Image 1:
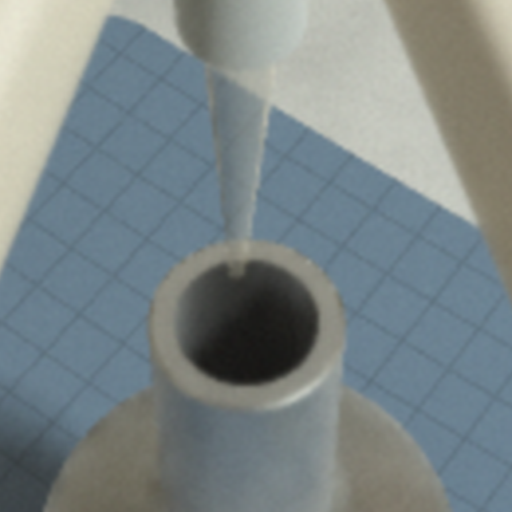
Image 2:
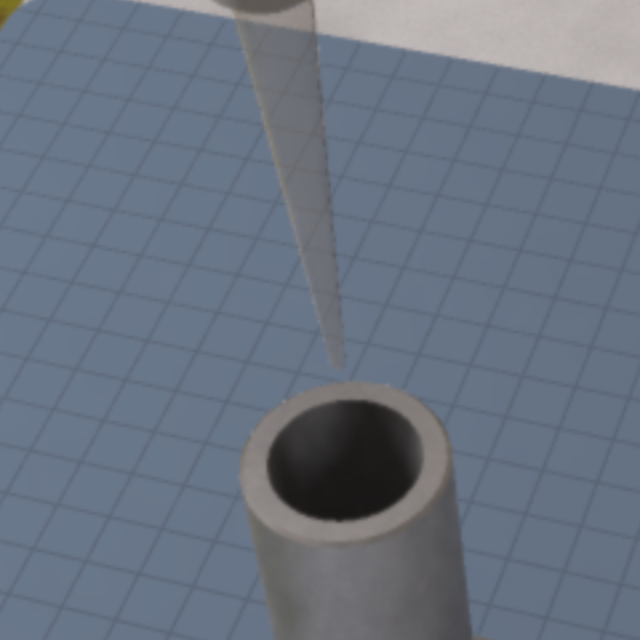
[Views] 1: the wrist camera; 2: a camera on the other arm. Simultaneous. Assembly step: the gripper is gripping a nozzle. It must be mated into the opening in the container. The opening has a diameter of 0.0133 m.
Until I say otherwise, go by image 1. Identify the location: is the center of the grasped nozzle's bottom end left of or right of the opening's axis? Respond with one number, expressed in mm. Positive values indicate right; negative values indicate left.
-1
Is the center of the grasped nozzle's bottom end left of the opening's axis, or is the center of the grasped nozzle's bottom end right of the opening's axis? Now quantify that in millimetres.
1 mm left
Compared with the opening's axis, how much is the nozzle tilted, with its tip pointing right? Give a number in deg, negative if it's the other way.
-1
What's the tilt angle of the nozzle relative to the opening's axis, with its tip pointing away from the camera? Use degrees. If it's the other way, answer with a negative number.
1
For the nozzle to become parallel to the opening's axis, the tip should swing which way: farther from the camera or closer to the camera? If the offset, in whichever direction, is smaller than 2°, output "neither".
neither
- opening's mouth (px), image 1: (246, 321)
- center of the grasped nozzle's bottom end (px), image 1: (237, 271)
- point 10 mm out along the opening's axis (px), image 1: (246, 271)
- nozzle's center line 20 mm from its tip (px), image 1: (238, 158)
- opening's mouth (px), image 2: (345, 459)
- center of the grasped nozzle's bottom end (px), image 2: (338, 364)
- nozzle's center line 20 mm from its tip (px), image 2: (306, 185)
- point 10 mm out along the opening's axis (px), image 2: (332, 381)
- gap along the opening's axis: 11 mm
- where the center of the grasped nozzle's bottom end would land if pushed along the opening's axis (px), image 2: (352, 451)
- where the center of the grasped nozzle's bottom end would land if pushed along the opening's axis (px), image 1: (237, 327)
